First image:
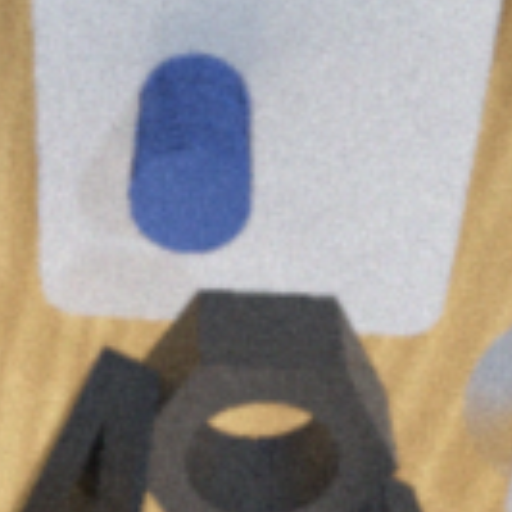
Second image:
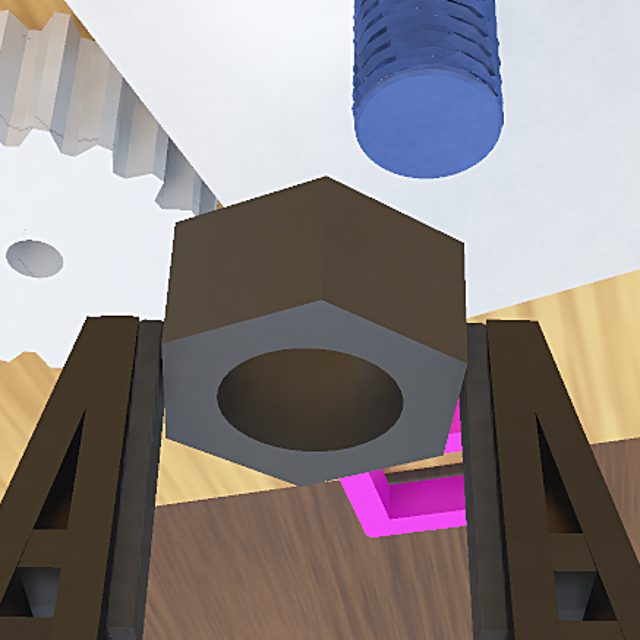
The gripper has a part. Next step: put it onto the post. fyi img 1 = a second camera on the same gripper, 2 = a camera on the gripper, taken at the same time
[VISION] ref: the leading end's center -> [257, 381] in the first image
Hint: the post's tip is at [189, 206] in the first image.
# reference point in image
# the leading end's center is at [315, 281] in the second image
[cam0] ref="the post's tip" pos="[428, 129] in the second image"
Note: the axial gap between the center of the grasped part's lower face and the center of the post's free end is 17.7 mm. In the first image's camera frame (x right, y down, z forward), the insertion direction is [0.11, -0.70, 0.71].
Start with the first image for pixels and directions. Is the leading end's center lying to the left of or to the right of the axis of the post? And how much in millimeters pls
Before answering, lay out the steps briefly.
Leading end at [257, 381], post at [189, 206]
Gap along the axis ≈ 17.7 mm
Pushed straight on, it lands at [256, 260]
Its miss has a component of 67.7 px right
Scale that way ≈ 10.66 px/mm
Offset = 67.7 / 10.66 = 6.4 mm
Answer: right, 6.4 mm
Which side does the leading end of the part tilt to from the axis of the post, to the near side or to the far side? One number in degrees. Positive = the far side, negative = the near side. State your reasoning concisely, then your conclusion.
Leading end at [257, 381]
10 mm back along its center line: [262, 462]
If it were straight, that would be at [258, 464]
The difference has a component of 2.8 px to the near side
At about 9.03 px/mm, that's 2.8 / 9.03 = 0.3 mm
Its back end leans asin(0.3 / 10) = 2° that way, so its leading end points to the far side
Answer: 2
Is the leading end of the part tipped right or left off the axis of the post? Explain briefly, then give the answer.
Leading end at [257, 381]
10 mm back along its center line: [262, 462]
If it were straight, that would be at [258, 464]
The difference has a component of 4.0 px right
At about 12.59 px/mm, that's 4.0 / 12.59 = 0.3 mm
Its back end leans asin(0.3 / 10) = 2° that way, so its leading end points left
Answer: left
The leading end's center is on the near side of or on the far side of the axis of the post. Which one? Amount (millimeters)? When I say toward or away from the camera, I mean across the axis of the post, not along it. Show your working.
The first image: leading end at [257, 381], post at [189, 206]
The second image: leading end at [315, 281], post at [428, 129]
Let g be the gap along the axis, d the offset away from the first image's camera, and s the offset to the right in the first image
s ≈ 6.4 mm
In the first image it looks 14.4 mm out along the axis: 0.55 g + 0.83 d - 0.04 s = 14.4
In the second image it looks 10.0 mm out along the axis: 0.69 g - 0.67 d + 0.29 s = 10.0
Solving: g = 17.6 mm, d = 6.0 mm
Answer: far side, 6.0 mm
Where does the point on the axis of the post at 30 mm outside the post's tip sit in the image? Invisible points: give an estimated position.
[176, 427]
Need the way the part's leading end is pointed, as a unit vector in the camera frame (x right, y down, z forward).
[0.08, -0.68, 0.73]
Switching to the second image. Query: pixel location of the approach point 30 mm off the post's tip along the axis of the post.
[439, 446]
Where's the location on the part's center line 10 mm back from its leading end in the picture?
[310, 400]
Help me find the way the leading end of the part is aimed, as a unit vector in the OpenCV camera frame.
[0.02, -0.85, 0.53]
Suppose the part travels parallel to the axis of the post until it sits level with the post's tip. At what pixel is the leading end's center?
[320, 106]
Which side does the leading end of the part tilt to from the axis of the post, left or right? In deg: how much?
right, 1 degree
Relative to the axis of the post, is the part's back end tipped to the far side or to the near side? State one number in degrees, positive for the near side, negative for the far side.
-2
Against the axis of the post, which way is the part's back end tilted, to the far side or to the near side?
far side
